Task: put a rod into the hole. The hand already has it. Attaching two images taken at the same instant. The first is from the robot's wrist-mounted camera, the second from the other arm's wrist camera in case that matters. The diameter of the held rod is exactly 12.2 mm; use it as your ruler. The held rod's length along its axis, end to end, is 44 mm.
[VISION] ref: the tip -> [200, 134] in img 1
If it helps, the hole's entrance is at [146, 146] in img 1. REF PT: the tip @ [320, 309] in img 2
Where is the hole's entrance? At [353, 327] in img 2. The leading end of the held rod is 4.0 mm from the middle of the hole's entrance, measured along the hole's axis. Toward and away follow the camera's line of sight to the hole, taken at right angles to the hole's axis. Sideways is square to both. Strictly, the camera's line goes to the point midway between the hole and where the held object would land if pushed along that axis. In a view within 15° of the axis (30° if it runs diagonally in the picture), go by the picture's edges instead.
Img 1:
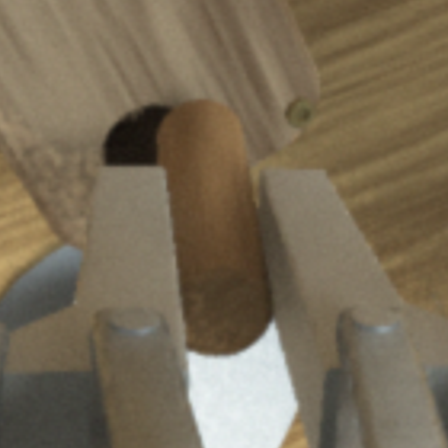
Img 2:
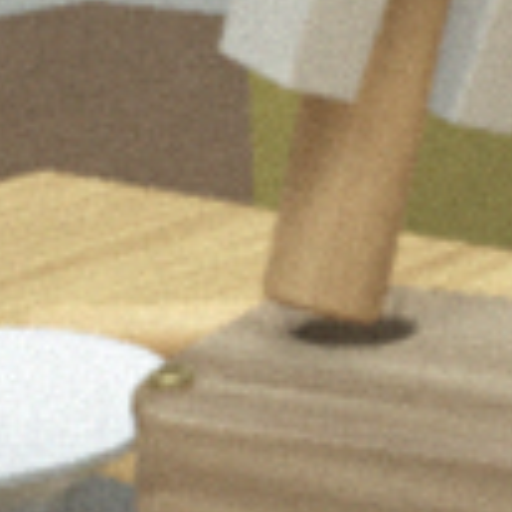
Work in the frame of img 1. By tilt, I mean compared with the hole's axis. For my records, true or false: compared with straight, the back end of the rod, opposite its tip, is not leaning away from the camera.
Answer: True
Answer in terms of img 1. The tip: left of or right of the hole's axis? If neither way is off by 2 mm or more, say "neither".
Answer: right
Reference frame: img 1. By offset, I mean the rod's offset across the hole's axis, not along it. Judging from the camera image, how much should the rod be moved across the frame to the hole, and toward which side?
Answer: 7 mm toward the left
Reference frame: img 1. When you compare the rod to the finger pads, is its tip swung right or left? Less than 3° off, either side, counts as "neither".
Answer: neither
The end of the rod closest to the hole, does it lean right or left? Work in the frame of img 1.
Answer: It leans right.
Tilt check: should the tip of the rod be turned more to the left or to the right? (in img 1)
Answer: left
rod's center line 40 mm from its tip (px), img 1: [219, 298]
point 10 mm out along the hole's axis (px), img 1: [169, 180]
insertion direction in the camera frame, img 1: [-0.45, -0.34, 0.83]
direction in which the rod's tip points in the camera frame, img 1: [-0.17, -0.34, 0.92]
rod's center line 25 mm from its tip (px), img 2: [373, 57]
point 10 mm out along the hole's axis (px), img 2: [351, 232]
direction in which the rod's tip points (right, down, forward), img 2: [-0.21, 0.96, 0.18]
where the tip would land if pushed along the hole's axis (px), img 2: [321, 347]
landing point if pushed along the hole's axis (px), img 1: [190, 122]
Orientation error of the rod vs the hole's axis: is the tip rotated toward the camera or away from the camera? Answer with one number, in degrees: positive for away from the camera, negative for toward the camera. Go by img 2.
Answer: -10
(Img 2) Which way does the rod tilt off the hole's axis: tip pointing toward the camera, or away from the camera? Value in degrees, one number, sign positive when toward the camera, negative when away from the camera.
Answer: 10
